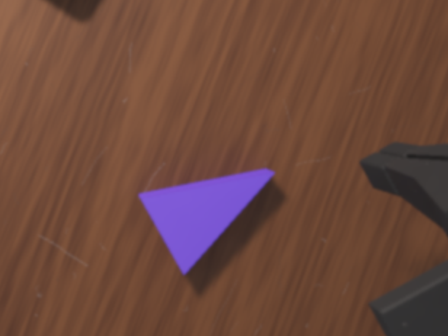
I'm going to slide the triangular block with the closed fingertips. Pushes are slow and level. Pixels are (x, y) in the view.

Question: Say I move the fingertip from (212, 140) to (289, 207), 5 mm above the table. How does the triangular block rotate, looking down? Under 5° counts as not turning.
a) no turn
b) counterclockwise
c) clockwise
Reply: c
